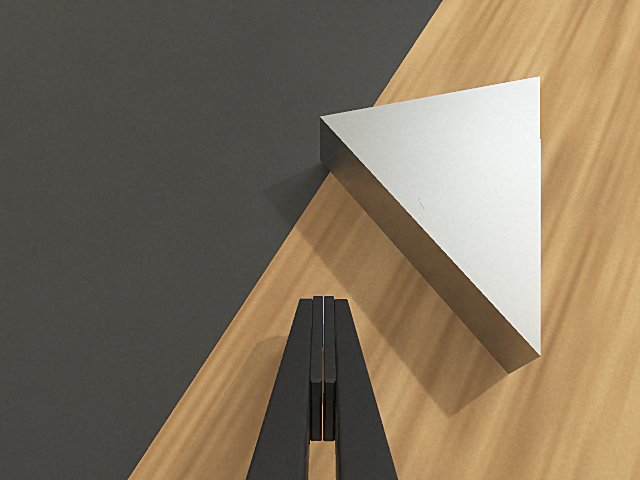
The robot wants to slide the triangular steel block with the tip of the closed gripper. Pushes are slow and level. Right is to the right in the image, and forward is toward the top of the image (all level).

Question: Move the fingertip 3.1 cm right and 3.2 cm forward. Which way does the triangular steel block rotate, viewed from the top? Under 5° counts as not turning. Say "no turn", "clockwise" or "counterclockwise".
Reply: no turn

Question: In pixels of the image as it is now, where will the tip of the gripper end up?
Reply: (436, 206)
